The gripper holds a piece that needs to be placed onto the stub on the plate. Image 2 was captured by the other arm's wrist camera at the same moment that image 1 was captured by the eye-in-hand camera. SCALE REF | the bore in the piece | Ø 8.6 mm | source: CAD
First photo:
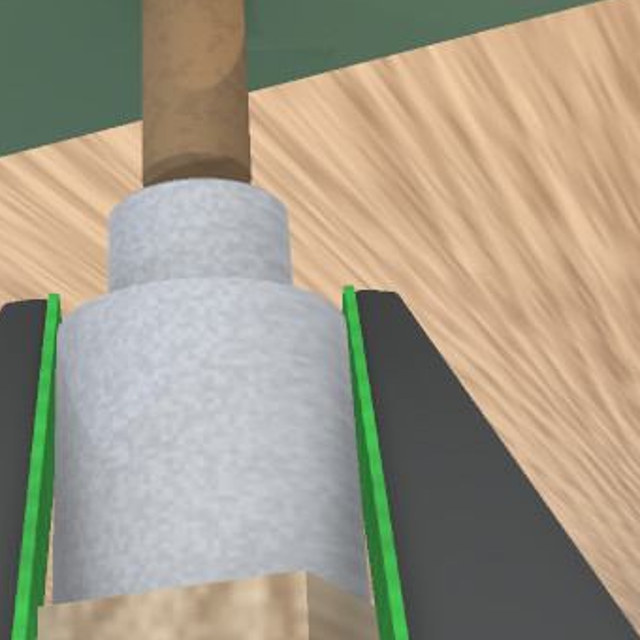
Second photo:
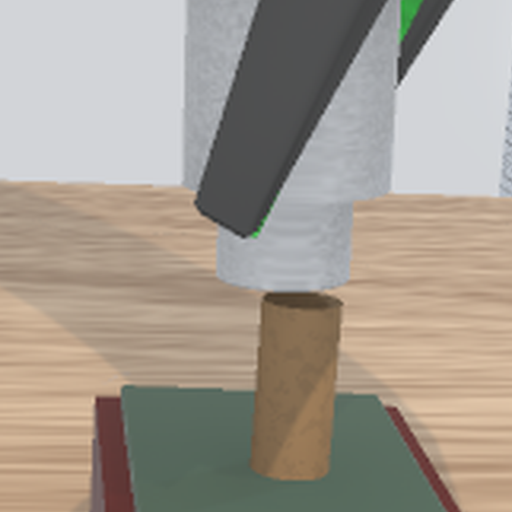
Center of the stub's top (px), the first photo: [196, 180]
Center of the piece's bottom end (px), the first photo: [198, 218]
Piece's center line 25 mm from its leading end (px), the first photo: [210, 548]
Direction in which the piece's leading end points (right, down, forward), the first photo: [-0.05, -0.89, 0.46]
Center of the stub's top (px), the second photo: [302, 300]
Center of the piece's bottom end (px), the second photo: [282, 278]
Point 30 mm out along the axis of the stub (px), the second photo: [325, 0]
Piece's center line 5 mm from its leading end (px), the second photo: [284, 230]
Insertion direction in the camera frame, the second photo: [-0.06, 0.95, 0.30]
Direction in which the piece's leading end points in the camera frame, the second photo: [-0.02, 0.95, 0.30]
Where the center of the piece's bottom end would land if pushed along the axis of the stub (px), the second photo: [281, 297]
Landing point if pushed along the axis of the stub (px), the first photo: [197, 195]
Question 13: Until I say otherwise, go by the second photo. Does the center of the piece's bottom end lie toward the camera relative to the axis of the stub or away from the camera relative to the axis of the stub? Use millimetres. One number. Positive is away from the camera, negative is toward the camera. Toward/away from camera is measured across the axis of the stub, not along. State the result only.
0.6
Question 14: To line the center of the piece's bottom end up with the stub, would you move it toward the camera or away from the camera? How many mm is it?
Toward, 0.6 mm
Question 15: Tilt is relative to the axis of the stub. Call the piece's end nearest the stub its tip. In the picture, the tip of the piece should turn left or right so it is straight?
left
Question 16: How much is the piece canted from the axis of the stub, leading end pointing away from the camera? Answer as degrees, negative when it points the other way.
0.0
